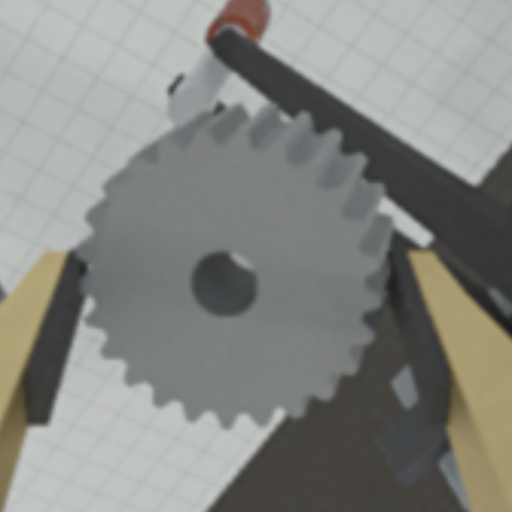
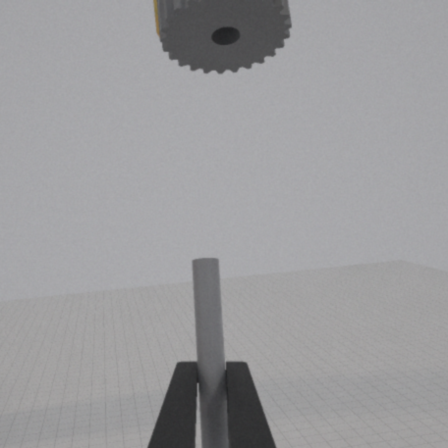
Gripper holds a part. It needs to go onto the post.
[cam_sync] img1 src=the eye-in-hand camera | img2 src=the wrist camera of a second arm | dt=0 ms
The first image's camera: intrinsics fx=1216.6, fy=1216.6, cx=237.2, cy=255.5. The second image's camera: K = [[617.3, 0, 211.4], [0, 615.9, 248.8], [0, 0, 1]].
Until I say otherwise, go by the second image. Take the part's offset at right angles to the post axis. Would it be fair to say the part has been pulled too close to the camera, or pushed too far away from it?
pulled
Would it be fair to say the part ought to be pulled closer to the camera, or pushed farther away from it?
pushed
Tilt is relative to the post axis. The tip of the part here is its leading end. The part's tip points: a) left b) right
b
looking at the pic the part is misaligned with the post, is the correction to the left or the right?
to the left
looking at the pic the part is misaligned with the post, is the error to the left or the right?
to the right
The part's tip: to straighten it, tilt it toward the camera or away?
Away, by 6.7°.
